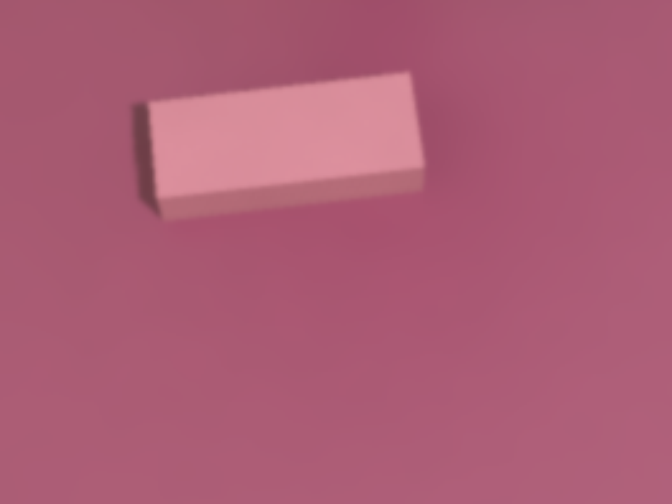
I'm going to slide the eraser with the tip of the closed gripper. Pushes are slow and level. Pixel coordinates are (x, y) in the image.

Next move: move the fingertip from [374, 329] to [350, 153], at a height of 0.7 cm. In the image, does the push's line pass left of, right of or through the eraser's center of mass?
Right of it

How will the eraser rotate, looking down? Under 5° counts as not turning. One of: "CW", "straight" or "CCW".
CCW
